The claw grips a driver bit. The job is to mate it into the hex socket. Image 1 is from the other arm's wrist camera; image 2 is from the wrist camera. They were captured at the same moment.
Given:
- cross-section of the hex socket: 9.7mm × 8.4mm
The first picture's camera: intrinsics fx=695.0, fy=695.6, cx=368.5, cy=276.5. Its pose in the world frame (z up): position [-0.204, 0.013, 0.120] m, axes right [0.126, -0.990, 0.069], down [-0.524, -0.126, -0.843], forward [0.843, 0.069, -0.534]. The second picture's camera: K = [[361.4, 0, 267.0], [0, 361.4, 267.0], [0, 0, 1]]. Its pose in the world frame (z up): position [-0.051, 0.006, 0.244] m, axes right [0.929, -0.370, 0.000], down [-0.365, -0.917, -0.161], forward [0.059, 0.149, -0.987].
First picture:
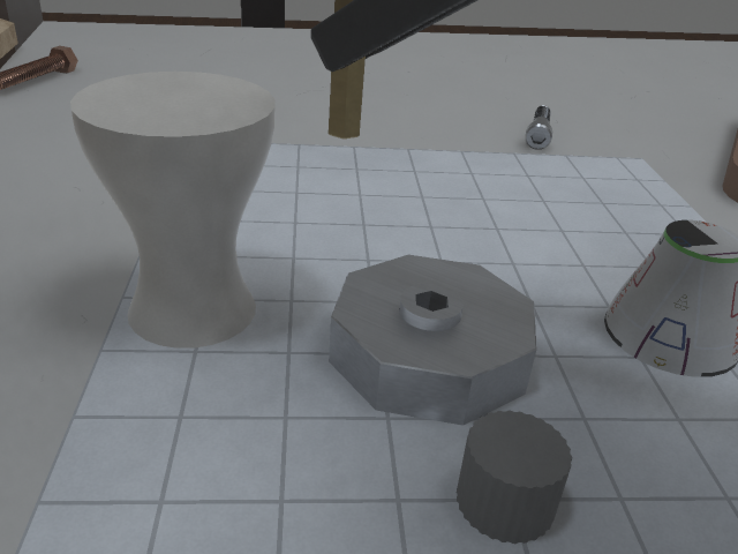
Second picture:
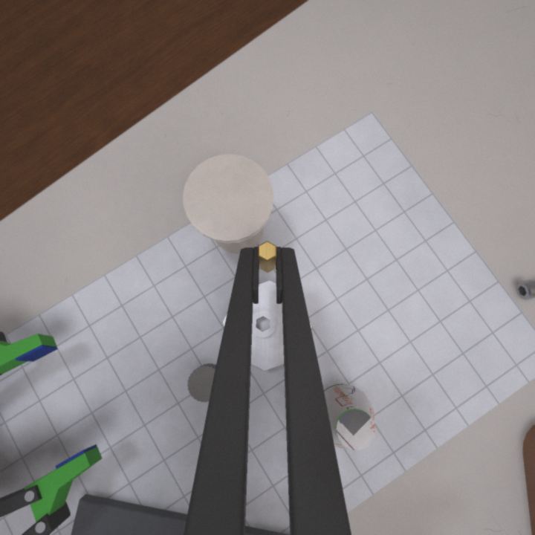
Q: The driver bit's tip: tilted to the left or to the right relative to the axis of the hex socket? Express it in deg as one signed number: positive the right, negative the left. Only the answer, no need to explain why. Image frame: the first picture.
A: -0.6

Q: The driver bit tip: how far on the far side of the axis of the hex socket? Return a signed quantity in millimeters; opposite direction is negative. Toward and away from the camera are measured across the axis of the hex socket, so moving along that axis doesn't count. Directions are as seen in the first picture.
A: 15.6

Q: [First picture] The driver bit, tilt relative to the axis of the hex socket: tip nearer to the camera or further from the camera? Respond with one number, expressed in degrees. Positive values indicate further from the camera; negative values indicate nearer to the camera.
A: 0.6
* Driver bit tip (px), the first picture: (343,133)
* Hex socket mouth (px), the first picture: (431,300)
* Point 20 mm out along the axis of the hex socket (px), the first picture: (441,233)
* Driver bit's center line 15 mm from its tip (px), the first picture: (347,74)
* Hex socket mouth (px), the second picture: (262,323)
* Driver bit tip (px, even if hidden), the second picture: (267,264)
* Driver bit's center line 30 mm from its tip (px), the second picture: (267,254)
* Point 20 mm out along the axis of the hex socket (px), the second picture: (262,323)
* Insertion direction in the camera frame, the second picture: [0.00, 0.16, 0.99]
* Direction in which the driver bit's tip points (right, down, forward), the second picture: [0.01, 0.15, 0.99]
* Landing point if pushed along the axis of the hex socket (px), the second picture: (267,274)
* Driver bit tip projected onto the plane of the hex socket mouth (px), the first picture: (337,260)
